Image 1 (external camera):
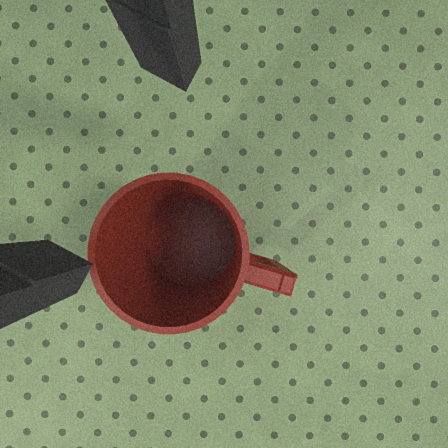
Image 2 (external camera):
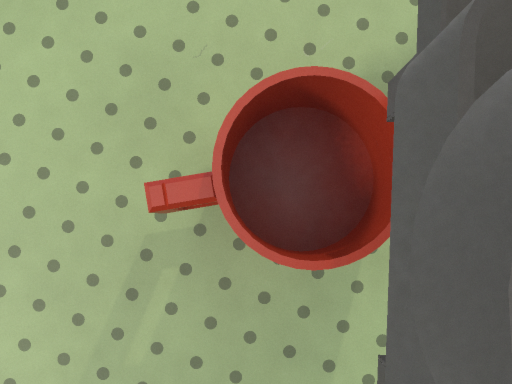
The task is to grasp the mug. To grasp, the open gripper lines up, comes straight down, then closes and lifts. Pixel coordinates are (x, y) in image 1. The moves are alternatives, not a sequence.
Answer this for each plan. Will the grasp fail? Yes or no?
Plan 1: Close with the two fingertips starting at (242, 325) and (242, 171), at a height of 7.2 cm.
No
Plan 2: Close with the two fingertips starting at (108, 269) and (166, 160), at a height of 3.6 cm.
Yes
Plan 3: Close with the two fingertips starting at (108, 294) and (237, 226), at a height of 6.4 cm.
Yes
